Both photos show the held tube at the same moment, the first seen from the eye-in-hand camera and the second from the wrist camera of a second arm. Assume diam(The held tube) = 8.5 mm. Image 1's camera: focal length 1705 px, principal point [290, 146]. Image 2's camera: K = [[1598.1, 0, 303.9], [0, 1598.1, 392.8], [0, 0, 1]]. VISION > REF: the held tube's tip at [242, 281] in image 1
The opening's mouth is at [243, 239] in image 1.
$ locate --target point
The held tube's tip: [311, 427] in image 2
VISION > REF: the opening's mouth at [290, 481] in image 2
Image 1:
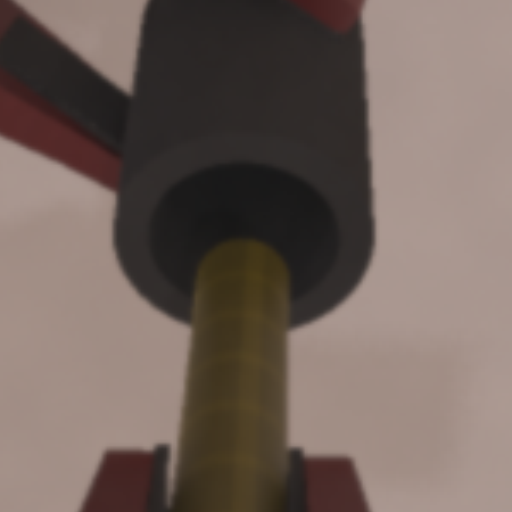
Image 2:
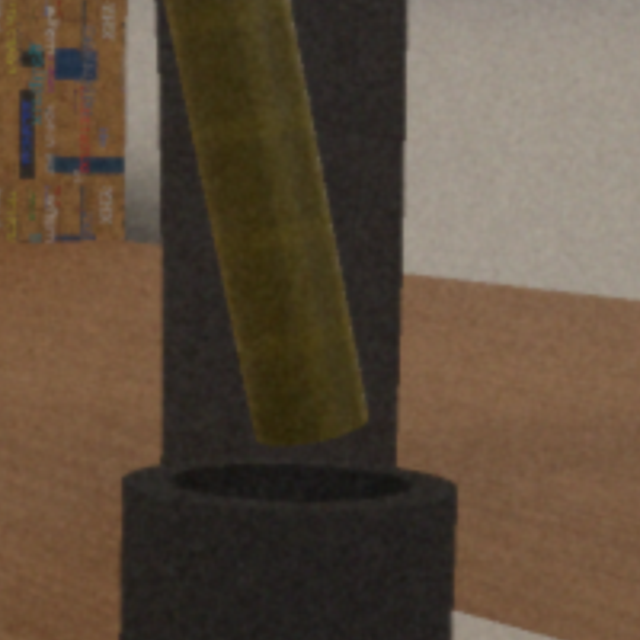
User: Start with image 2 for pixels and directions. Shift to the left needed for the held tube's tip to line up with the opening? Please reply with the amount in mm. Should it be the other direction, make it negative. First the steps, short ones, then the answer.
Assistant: Leading end at [311, 427], opening at [290, 481]
Gap along the axis ≈ 3.9 mm
Pushed straight in, it lands at [310, 479]
Its miss has a component of 20.2 px to the right
Scale that way ≈ 13.55 px/mm
Offset = 20.2 / 13.55 = 1.5 mm
So: 1.5
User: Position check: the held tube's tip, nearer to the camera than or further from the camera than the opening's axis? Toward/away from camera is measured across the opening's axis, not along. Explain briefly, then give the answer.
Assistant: Image 2: leading end at [311, 427], opening at [290, 481]
Image 1: leading end at [242, 281], opening at [243, 239]
Let g be the gap along the axis, d the offset away from image 2's camera, and s the offset to the right in image 2
s ≈ 1.5 mm
In image 2 it looks 4.1 mm out along the axis: 0.99 g + 0.15 d = 4.1
In image 1 it looks 0.1 mm across the axis (right is positive): 0.83 d - 0.55 s = 0.1
Solving: g = 4.0 mm, d = 1.1 mm
So: Further
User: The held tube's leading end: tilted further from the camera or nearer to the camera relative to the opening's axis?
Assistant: Further
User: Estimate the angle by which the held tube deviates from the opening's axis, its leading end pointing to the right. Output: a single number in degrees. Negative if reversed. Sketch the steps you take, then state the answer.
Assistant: Leading end at [311, 427]
30 mm back along its center line: [230, 17]
If it were straight, that would be at [323, 13]
The difference has a component of 92.0 px to the left
At about 14.15 px/mm, that's 92.0 / 14.15 = 6.5 mm
Its rear end leans asin(6.5 / 30) = 13° that way, so its leading end points to the right
So: 13
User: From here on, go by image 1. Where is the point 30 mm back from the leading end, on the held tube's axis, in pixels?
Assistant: [232, 451]
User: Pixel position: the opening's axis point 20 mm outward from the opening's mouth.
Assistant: [237, 390]
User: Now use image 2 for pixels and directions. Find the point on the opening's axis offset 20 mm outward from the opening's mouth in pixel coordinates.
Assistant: [297, 207]
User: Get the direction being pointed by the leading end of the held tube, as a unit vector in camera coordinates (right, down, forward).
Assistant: [0.19, 0.95, 0.25]
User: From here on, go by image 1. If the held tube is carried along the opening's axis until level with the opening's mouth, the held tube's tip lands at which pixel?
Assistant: [244, 254]
